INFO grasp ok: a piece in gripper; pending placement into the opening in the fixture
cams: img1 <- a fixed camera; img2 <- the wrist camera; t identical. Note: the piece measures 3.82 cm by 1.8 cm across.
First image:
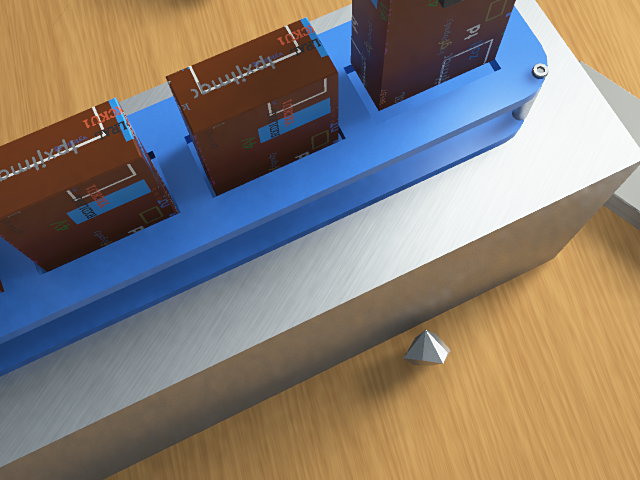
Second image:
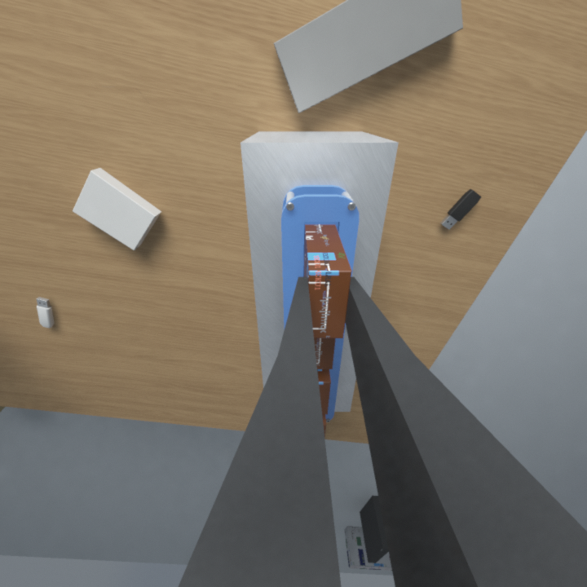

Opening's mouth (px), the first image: (422, 68)
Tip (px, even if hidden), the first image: (422, 62)
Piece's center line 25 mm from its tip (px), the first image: (432, 8)
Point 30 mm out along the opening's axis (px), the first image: (434, 3)
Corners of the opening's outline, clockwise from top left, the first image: (343, 67), (465, 14), (501, 68), (376, 124)
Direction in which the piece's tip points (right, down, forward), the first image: [0.03, 0.33, 0.94]
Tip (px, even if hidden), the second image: (318, 253)
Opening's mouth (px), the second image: (320, 253)
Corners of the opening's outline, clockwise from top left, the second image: (304, 221), (339, 221), (334, 281), (303, 281)
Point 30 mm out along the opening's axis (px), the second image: (324, 276)
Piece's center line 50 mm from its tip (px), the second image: (325, 297)
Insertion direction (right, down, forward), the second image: [0.00, -0.54, 0.84]
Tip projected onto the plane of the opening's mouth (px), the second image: (318, 252)
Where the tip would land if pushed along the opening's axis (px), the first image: (421, 64)

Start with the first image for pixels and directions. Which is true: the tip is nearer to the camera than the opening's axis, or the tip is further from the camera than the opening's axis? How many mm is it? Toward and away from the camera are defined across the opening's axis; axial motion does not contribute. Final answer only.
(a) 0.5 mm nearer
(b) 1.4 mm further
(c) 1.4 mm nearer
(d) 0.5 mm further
b

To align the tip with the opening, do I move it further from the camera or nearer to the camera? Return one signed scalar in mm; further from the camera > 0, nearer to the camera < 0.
-1.4
